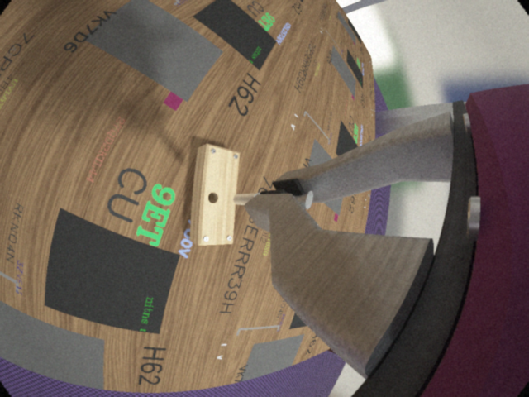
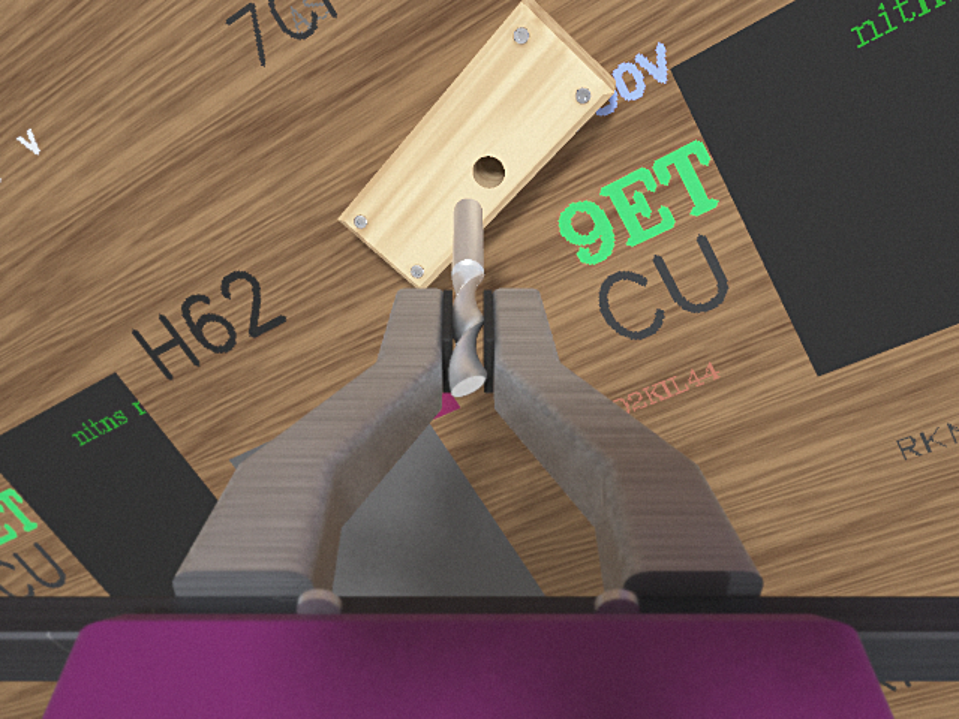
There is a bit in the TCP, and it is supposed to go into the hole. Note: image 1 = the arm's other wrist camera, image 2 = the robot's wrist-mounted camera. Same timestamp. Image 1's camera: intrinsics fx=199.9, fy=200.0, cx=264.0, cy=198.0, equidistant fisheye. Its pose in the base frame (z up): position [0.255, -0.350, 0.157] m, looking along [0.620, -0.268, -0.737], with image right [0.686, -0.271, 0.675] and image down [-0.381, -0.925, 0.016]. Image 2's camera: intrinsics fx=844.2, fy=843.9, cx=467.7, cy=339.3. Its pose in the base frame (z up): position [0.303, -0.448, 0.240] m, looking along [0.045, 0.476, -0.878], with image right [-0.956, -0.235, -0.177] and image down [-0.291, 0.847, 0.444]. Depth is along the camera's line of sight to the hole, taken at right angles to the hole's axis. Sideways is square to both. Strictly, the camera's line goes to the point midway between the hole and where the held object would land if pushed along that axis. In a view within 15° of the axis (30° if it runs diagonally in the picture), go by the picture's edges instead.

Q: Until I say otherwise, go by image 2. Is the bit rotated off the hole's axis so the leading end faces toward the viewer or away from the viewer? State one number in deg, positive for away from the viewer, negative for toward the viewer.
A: -3
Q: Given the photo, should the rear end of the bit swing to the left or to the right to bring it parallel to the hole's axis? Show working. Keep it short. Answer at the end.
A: Leading end at (468, 210)
50 mm back along its center line: (468, 332)
If it were straight, that would be at (419, 295)
The difference has a component of 61.0 px to the right
At about 5.45 px/mm, that's 61.0 / 5.45 = 11.2 mm
Its rear end leans asin(11.2 / 50) = 13° that way, so its leading end points to the left
Answer: left
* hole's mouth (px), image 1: (213, 197)
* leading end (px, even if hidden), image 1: (237, 199)
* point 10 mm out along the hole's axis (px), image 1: (219, 198)
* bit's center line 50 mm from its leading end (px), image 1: (283, 199)
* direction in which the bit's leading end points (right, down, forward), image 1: [-0.49, 0.00, 0.87]
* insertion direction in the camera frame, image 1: [-0.68, -0.02, 0.74]
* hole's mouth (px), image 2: (488, 172)
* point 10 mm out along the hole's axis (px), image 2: (482, 182)
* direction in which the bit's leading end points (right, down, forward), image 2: [0.00, -0.58, 0.82]
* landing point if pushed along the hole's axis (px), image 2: (490, 171)
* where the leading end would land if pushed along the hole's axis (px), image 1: (213, 198)
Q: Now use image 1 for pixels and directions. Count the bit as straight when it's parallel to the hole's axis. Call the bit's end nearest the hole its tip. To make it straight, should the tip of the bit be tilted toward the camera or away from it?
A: The tip should be tilted 13° toward the camera.
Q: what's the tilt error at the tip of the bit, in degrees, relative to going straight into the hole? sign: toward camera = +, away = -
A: -13°
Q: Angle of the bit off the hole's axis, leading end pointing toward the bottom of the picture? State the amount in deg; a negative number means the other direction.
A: 1
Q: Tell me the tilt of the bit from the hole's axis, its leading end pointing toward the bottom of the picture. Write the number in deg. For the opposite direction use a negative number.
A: 1
